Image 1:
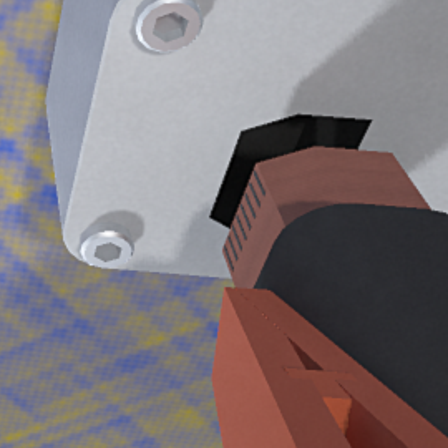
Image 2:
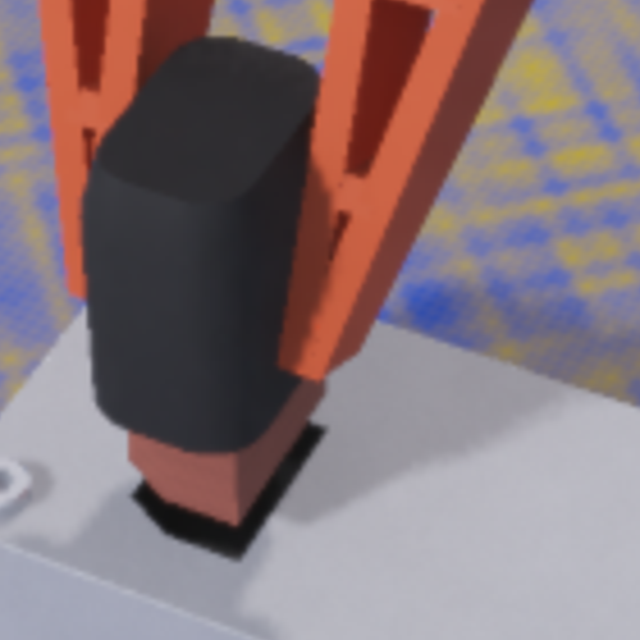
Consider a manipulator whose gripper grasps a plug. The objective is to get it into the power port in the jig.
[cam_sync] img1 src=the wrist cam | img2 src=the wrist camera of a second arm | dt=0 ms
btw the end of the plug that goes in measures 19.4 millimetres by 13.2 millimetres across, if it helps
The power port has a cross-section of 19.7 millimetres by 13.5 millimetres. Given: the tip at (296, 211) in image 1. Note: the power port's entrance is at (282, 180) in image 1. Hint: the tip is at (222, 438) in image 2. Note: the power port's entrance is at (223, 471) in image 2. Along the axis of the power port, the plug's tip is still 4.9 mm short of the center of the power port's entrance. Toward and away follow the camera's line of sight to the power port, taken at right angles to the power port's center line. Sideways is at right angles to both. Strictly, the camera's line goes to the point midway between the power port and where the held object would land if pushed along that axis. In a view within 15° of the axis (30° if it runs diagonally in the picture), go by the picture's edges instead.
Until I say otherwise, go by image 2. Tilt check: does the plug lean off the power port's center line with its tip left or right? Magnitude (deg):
0.1° left
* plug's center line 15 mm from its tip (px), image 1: (353, 326)
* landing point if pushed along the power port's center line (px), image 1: (281, 181)
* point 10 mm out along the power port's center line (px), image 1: (314, 246)
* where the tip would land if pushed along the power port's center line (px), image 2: (223, 472)
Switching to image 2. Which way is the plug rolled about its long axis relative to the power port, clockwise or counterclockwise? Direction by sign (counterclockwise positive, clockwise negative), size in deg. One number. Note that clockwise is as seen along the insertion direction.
0.0
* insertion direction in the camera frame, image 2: [-0.01, 0.68, 0.73]
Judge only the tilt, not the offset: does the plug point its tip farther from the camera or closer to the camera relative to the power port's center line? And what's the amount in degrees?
0.1° closer
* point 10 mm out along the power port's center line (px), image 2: (221, 401)
